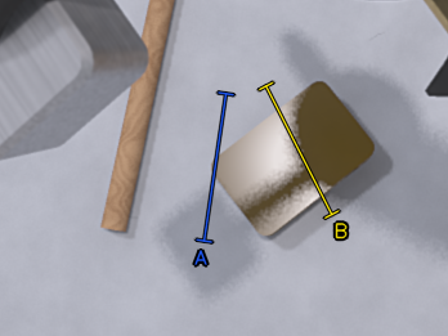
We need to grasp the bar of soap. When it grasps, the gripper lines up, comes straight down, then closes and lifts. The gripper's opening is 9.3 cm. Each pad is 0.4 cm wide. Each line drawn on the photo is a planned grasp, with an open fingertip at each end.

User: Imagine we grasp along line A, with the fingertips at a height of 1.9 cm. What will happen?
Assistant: It slips out as the fingers close.
